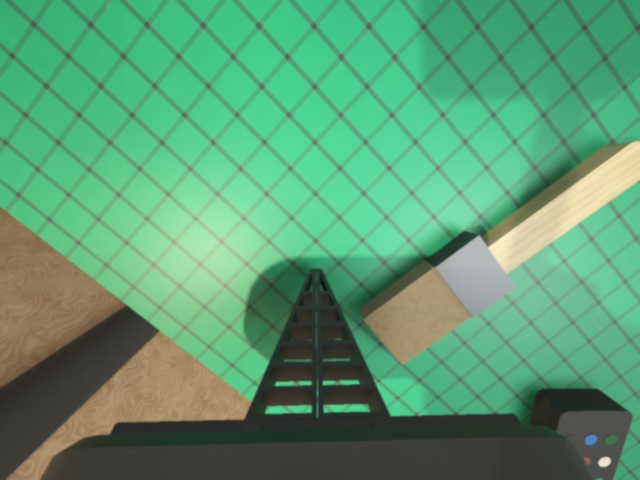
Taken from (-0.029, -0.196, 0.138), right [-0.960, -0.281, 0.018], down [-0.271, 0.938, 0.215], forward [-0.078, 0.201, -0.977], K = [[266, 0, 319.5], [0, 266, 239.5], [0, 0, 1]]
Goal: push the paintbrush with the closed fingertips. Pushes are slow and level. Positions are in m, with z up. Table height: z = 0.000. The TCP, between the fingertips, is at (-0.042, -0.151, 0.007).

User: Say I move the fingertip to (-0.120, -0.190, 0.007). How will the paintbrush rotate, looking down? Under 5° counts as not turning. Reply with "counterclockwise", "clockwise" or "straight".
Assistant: straight

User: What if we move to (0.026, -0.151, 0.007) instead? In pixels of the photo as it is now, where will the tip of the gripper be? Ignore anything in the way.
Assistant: (185, 238)

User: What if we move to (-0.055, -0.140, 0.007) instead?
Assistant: (332, 298)
